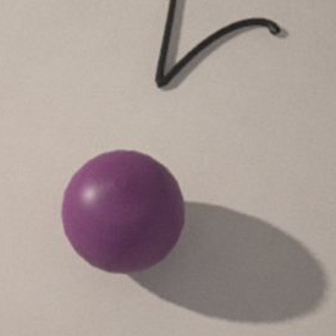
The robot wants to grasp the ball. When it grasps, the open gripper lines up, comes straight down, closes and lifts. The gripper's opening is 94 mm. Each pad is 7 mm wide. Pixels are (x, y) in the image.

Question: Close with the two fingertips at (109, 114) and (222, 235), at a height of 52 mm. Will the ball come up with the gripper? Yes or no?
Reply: No
